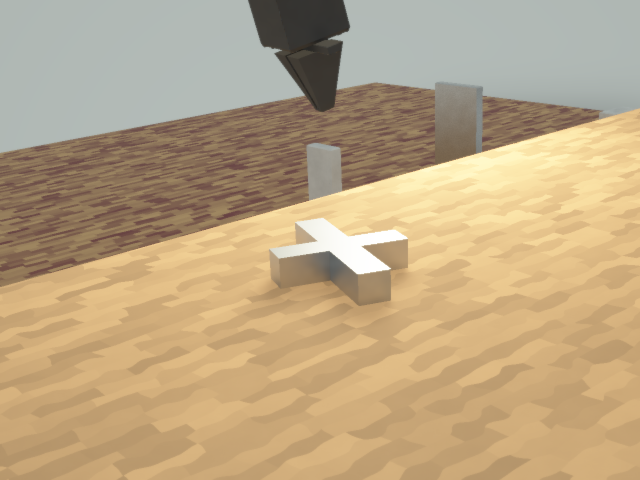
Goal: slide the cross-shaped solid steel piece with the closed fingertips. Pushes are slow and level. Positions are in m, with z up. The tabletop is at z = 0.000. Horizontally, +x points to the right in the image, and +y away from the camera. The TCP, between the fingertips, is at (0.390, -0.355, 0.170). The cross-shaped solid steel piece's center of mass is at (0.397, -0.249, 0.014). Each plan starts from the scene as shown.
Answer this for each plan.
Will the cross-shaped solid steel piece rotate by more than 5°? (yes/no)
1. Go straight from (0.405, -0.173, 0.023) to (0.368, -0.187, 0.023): yes
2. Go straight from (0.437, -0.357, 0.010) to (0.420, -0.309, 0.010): no
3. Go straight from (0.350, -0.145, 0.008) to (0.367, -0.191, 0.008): no
